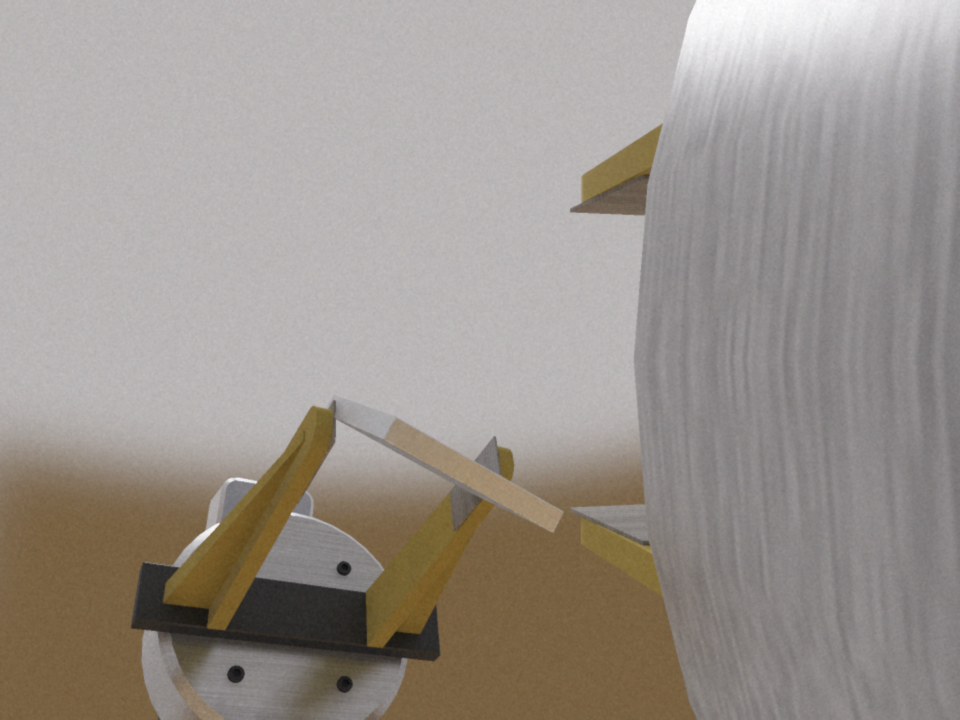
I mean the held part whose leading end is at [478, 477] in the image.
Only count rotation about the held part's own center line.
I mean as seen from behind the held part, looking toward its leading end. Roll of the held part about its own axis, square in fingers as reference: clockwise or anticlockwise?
anticlockwise
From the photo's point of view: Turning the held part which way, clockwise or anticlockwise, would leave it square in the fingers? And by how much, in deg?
16° anticlockwise
